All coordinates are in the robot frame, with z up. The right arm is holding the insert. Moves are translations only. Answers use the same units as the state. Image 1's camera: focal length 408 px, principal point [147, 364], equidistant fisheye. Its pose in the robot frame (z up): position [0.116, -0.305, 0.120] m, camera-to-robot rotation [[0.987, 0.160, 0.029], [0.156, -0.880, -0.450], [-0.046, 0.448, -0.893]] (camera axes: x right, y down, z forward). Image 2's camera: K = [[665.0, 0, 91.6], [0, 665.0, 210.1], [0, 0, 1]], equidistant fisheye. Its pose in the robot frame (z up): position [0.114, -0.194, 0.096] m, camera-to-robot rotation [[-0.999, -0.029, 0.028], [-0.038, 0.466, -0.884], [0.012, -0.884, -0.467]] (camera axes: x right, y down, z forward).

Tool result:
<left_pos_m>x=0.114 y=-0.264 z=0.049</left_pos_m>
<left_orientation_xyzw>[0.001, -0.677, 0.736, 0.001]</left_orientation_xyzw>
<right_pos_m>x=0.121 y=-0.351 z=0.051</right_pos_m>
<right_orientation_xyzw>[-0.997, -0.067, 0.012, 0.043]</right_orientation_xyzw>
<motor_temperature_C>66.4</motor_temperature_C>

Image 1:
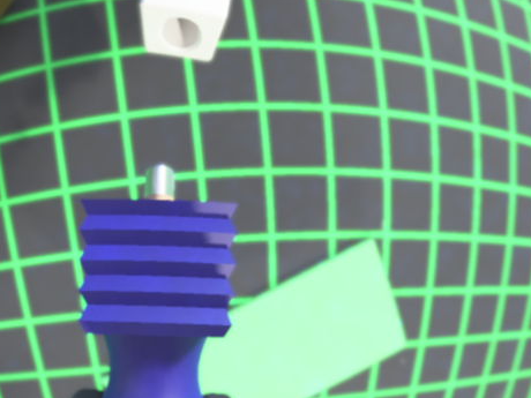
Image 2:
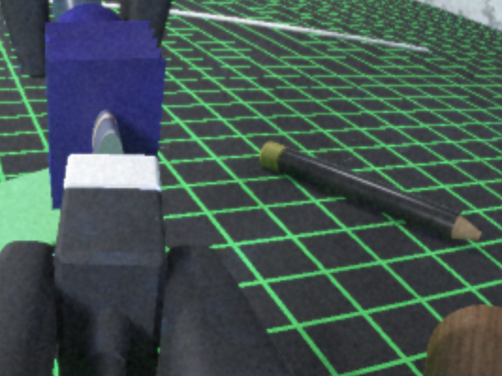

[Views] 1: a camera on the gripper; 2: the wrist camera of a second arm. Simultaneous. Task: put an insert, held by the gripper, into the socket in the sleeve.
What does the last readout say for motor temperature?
66.4 C
